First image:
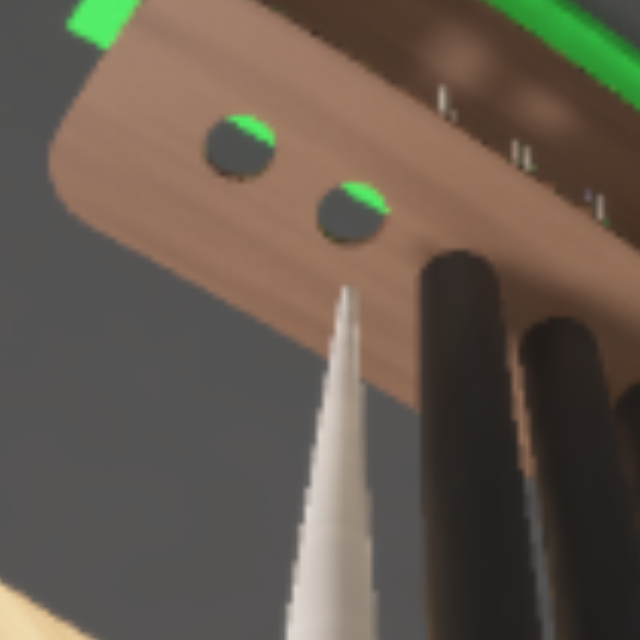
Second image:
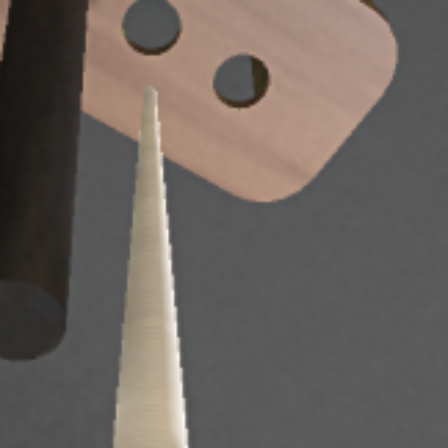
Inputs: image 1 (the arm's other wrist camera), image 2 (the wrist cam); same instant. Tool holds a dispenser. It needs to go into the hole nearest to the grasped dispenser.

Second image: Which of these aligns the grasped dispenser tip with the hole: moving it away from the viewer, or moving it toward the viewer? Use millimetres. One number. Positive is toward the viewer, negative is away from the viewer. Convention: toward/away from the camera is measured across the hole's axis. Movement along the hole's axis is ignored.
-0.5
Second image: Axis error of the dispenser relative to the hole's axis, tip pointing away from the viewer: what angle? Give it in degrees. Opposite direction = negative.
-1
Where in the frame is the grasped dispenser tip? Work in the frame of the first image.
[348, 291]
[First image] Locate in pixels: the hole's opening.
[351, 215]
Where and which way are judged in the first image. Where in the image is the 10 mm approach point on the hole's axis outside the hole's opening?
[347, 267]
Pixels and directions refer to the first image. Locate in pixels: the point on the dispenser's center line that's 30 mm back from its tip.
[337, 510]
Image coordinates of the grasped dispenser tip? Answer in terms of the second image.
[149, 91]
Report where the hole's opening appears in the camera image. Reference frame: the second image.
[151, 26]
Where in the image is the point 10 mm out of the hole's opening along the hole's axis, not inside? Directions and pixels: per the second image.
[151, 78]
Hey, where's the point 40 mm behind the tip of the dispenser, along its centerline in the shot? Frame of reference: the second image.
[150, 390]
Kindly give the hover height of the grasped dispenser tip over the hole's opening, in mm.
13.2 mm
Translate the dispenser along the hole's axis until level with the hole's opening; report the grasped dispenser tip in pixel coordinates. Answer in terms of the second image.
[149, 22]
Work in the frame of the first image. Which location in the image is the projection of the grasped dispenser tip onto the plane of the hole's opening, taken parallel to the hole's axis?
[353, 221]
